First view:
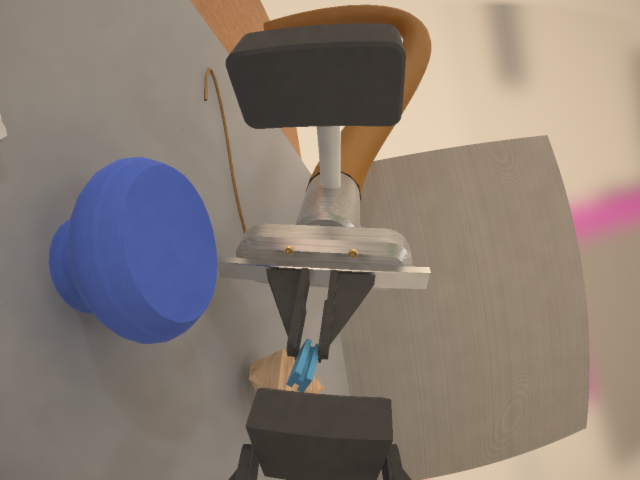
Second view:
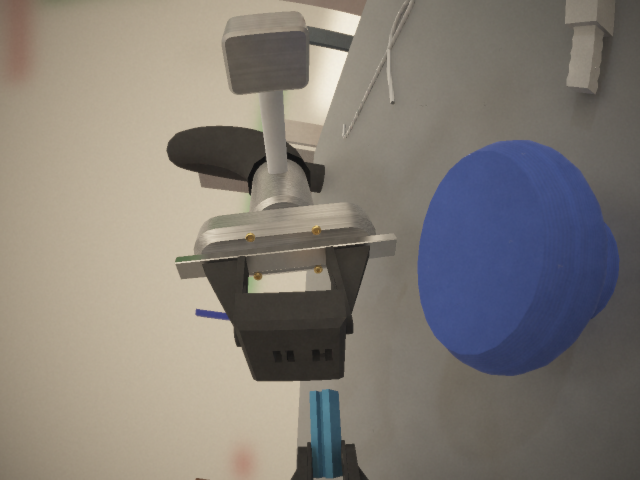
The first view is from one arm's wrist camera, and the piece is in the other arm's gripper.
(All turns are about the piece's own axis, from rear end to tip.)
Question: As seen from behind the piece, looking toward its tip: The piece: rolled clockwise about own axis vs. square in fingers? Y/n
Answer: no
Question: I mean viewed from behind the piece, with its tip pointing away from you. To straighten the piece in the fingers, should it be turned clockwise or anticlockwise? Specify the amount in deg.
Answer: clockwise, 29°
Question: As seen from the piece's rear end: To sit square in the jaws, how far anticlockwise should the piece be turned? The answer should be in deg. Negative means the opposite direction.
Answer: -29
